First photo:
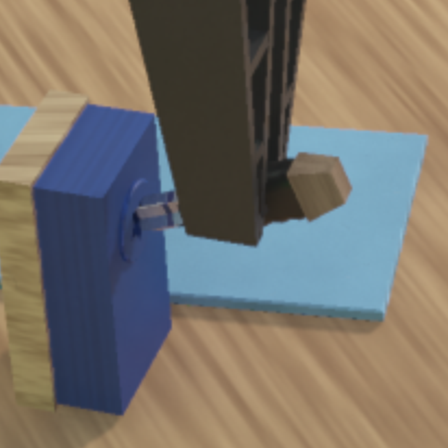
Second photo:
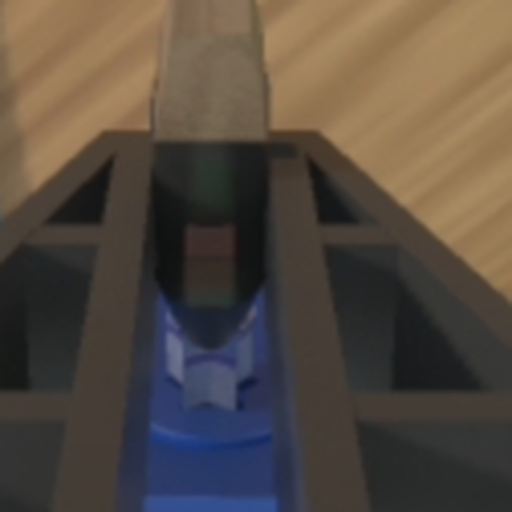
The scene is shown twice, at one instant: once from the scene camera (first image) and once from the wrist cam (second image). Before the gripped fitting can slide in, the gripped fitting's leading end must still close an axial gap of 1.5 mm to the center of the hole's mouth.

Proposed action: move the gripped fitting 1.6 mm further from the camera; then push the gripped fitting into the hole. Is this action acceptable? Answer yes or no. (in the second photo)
No. Swing the gripped fitting's back end 20.7 degrees further from the camera, pivoting on its tip. Then make that move, and push it straight in.
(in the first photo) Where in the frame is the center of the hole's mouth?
(138, 221)
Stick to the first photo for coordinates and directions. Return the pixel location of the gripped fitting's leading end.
(144, 215)
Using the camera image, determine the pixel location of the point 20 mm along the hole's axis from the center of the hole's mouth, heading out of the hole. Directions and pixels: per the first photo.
(219, 234)
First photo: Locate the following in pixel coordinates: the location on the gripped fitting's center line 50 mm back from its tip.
(336, 181)
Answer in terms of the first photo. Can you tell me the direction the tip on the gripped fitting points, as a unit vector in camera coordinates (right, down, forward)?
[-0.85, 0.16, 0.50]
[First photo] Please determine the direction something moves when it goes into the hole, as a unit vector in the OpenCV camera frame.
[-0.93, -0.15, 0.33]
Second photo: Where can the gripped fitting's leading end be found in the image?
(209, 383)
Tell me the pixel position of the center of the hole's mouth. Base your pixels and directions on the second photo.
(212, 387)
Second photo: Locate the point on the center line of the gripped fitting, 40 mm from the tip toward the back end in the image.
(210, 102)
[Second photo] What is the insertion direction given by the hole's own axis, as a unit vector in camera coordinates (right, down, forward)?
[-0.02, 0.90, 0.44]
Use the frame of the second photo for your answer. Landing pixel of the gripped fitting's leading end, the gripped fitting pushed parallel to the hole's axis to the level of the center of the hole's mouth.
(209, 395)
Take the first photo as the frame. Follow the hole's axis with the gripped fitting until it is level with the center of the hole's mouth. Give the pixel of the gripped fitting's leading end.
(138, 214)
